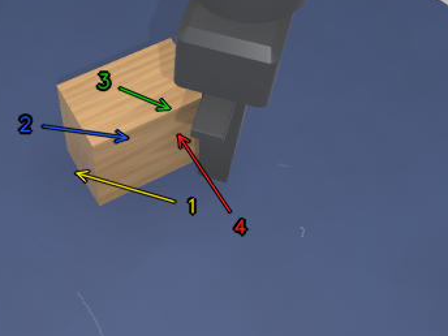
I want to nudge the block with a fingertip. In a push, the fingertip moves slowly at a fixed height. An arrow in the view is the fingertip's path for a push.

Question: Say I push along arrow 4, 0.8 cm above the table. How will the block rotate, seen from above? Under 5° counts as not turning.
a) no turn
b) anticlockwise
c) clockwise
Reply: b
